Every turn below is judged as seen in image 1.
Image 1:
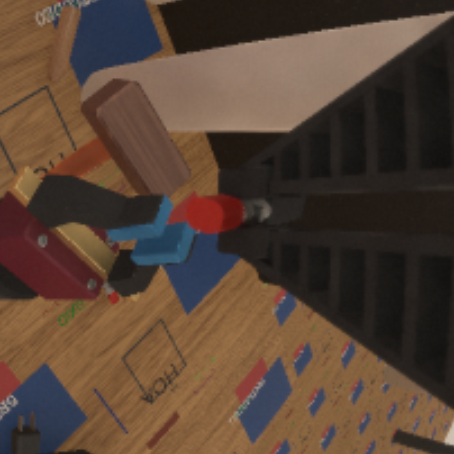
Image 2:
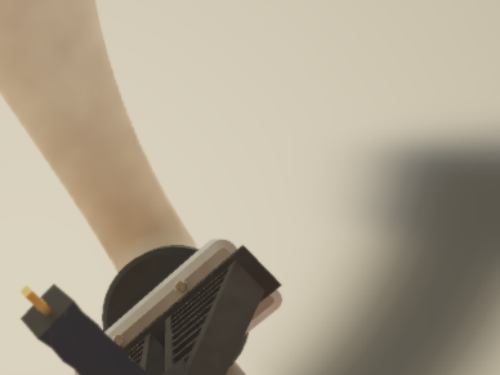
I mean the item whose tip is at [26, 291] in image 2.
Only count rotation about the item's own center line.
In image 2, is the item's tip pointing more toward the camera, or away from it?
toward
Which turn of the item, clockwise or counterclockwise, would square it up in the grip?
counterclockwise
